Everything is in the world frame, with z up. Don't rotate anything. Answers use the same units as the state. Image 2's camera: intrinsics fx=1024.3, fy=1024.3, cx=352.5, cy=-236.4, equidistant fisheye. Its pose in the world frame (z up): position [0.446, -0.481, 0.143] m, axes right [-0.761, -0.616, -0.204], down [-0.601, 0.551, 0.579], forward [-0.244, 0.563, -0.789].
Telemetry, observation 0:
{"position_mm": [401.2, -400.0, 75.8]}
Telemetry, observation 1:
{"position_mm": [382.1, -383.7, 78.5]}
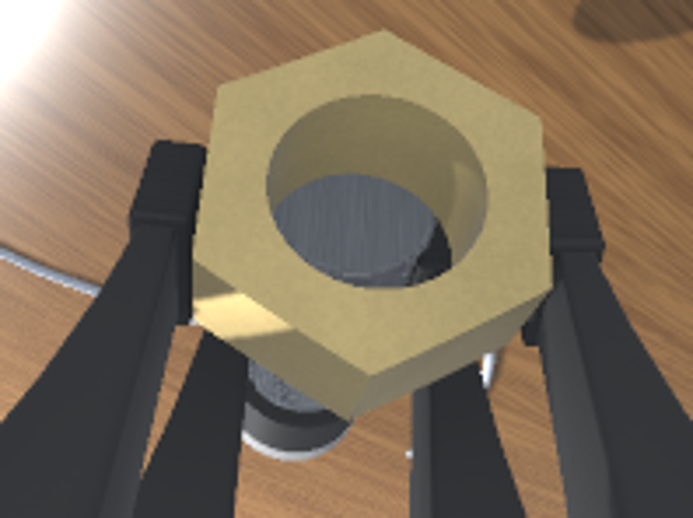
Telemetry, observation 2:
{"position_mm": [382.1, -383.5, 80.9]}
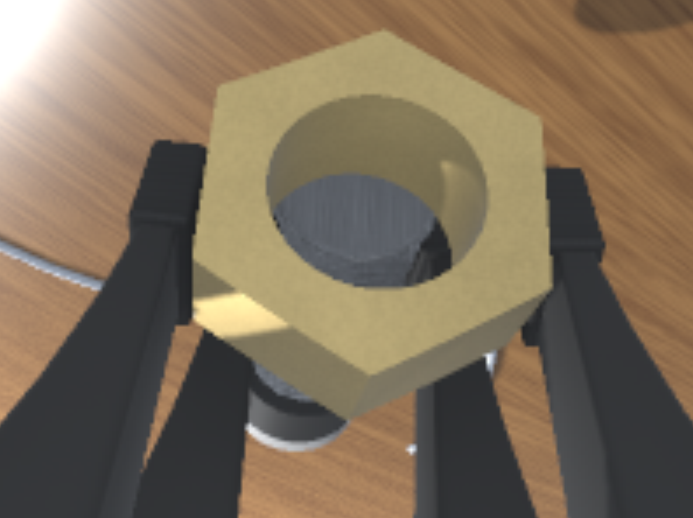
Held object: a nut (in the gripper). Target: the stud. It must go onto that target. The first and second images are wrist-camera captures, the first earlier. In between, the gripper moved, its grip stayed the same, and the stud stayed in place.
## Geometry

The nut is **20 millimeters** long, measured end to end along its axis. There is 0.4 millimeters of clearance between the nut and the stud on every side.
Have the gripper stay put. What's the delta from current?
[0.0, 0.0, 0.0]
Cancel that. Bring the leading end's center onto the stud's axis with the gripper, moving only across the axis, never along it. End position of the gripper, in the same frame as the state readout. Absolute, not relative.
[384.2, -382.9, 68.6]
